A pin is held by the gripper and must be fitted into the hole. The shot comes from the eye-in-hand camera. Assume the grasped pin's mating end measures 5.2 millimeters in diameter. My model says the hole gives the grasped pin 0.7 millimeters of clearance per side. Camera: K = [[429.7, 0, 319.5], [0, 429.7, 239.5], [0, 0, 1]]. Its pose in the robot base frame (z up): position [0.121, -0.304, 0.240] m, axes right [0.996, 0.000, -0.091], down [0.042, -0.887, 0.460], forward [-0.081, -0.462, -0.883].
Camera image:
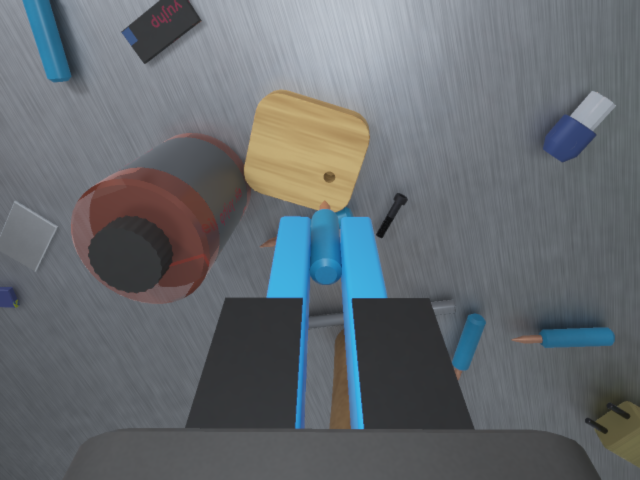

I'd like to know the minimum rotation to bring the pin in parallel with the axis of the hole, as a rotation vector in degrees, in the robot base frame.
[-3, -5, 0]
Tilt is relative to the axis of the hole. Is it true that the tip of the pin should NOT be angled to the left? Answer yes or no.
yes
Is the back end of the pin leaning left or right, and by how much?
Right, 6°
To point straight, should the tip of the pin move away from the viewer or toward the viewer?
away
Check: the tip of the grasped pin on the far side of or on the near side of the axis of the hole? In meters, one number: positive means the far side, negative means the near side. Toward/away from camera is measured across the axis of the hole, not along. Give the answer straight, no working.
0.0000
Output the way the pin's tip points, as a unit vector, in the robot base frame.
[-0.09, 0.05, -0.99]
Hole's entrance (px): (329, 177)
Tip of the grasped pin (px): (324, 200)
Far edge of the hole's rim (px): (328, 182)
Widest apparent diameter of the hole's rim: 12 px
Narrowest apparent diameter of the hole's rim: 11 px
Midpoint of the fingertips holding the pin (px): (325, 239)
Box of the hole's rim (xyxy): [323, 171, 335, 182]
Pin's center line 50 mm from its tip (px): (325, 256)
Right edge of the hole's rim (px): (335, 178)
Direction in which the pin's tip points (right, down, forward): [0.00, -0.51, 0.86]
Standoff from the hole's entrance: 0.0343 m
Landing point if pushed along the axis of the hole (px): (329, 177)
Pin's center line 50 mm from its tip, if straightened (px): (314, 250)
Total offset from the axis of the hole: 0.0002 m
